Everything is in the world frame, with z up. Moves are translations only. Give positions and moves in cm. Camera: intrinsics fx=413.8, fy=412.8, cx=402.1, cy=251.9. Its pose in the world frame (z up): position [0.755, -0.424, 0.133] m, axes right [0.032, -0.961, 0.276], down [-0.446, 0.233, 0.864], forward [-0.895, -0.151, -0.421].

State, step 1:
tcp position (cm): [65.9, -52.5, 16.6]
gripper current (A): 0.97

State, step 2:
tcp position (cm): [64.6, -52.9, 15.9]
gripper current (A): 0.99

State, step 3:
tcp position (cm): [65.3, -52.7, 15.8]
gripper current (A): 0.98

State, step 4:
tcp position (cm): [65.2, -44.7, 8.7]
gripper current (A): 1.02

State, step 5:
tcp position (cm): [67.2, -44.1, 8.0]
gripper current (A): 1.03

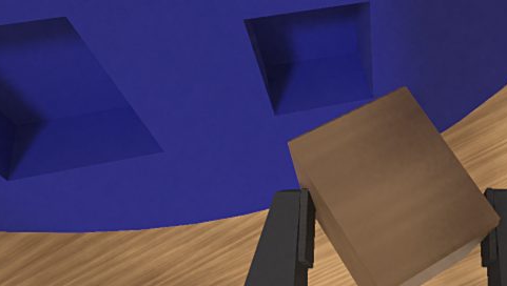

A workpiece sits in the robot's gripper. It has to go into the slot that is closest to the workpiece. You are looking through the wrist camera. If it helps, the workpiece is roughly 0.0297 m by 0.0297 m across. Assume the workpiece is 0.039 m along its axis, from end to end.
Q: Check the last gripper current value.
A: 1.03 A
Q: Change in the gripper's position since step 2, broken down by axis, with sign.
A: [2.6, 8.8, -7.9]
